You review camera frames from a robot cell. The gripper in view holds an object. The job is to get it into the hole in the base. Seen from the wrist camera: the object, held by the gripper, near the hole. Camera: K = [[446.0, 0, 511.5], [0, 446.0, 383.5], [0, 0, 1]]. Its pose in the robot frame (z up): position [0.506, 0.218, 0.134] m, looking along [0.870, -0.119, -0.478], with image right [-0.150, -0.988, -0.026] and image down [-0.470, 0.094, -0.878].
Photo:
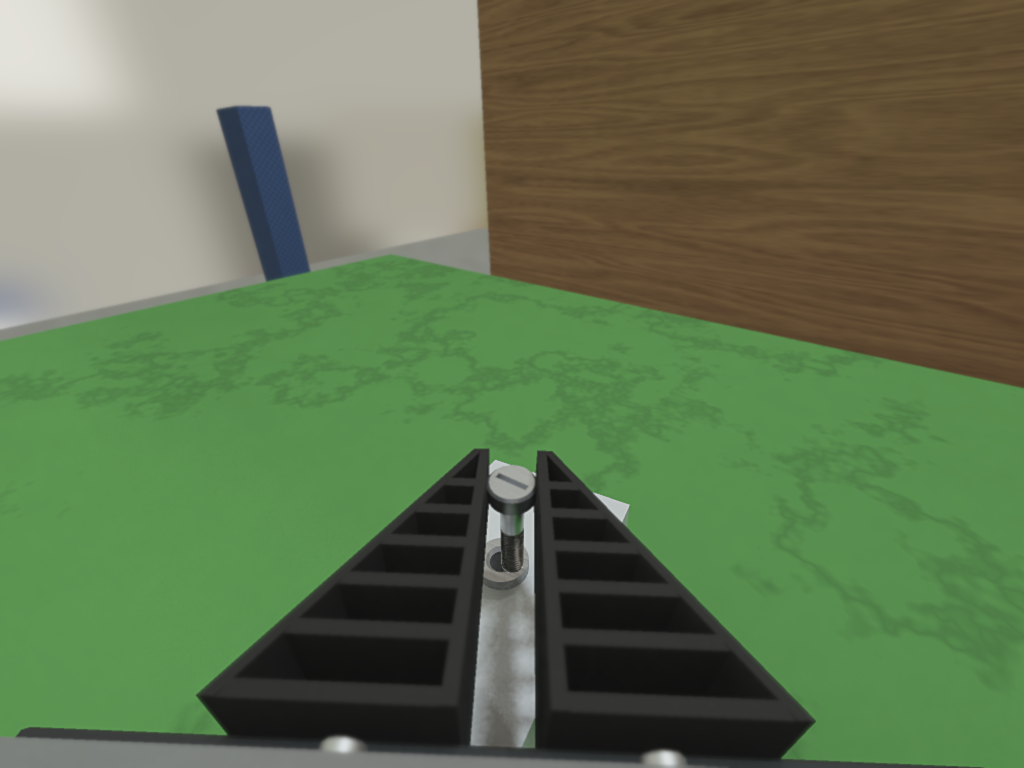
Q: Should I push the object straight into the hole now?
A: No. Tilt the object's tail end 6° further from the camera, pivoting on its tip. Move the object 2.8 mm to the left and 9.3 mm further from the camera. Then guide it straight in.

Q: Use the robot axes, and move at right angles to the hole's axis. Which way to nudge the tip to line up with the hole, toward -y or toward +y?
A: +y

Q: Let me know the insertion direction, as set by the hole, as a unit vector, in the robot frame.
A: [0.00, 0.00, -1.00]

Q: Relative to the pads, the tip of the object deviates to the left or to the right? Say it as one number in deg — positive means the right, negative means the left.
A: 2

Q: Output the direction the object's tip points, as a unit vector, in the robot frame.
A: [0.11, 0.01, -0.99]

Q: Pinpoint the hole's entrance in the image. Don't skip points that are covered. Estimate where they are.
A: (502, 558)

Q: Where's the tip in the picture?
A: (512, 563)

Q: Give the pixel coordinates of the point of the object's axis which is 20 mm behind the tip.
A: (512, 513)

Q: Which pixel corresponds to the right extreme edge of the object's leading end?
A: (523, 562)

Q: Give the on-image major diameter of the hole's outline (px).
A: 25

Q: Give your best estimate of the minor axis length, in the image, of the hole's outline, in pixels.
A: 20

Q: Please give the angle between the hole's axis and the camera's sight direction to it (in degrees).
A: 40

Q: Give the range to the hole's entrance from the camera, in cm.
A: 13.9 cm

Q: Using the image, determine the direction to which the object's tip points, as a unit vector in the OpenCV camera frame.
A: [0.00, 0.82, 0.57]

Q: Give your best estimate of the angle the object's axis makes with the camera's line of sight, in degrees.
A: 34

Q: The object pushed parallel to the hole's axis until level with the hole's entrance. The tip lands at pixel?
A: (513, 586)
